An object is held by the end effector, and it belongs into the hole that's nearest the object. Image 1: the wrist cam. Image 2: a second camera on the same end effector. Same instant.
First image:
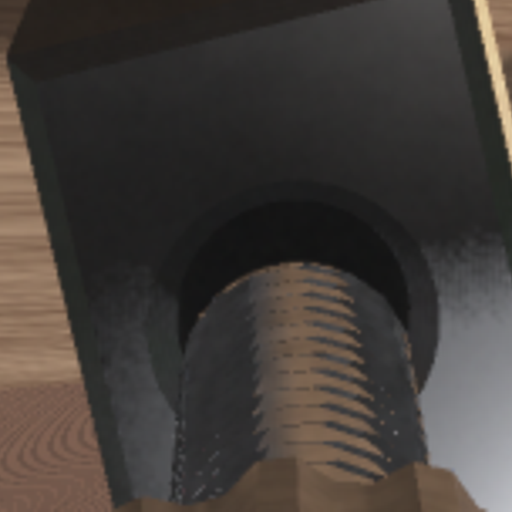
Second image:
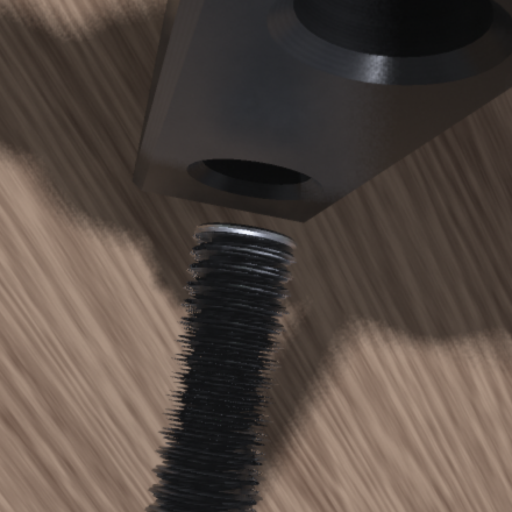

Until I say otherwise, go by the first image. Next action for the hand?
It's lined up and straight, so guide it straight in.
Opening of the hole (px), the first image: (294, 325)
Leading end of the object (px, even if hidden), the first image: (296, 371)
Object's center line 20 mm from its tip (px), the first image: (301, 501)
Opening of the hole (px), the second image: (254, 180)
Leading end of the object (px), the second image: (246, 235)
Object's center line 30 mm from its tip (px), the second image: (213, 443)
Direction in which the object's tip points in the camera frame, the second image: [0.16, -0.96, 0.24]
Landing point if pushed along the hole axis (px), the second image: (254, 180)
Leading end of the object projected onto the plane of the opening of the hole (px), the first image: (294, 325)
